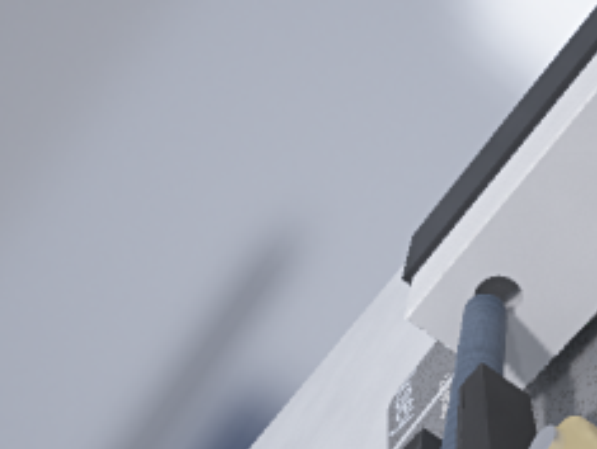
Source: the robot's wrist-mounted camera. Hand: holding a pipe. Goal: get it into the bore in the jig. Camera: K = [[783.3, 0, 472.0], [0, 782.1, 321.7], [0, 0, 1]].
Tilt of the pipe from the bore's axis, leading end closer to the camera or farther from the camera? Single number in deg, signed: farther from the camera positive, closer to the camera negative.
0
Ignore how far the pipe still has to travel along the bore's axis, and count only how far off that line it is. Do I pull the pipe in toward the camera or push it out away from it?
Pull it in toward the camera, 4 mm.
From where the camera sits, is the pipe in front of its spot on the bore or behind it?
behind
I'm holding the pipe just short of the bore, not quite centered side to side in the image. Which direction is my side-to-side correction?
Rightward.
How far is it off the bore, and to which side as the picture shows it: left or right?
3 mm to the left
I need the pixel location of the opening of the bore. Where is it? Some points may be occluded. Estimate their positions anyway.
(498, 298)
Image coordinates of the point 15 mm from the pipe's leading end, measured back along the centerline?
(481, 344)
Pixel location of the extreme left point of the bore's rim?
(473, 299)
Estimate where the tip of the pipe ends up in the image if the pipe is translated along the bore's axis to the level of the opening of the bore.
(485, 313)
